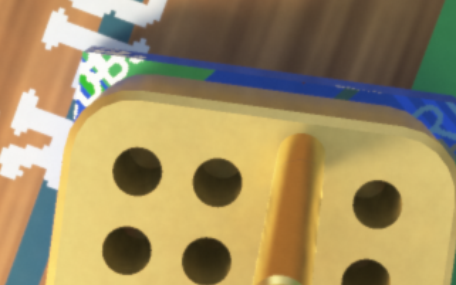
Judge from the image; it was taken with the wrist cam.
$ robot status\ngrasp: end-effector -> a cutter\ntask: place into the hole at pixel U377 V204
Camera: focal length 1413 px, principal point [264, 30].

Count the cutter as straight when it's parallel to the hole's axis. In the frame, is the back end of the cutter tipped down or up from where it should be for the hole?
down
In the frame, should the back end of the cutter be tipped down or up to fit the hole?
up
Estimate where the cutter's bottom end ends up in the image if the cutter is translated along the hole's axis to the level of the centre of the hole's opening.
[301, 152]
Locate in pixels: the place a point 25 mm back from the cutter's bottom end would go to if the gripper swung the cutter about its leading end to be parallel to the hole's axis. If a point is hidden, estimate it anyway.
[309, 195]
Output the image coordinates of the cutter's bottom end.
[301, 153]
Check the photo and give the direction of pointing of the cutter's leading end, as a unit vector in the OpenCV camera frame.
[0.08, -0.30, 0.95]
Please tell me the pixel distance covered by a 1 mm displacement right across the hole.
9.0
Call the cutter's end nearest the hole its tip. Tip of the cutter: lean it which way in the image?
Left
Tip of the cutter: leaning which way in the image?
Right
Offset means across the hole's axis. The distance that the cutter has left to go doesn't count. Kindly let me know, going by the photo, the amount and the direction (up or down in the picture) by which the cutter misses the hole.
Up, 5.8 mm
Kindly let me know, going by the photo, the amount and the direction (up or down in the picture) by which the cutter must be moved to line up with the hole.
Down, 5.8 mm
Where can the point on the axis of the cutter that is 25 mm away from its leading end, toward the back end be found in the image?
[286, 257]
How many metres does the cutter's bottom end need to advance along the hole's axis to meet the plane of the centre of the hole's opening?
Hard to tell from nearly end-on: roughly 0.0000 to 0.0150 m. A look from the side would settle it.
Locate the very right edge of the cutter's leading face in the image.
[321, 154]
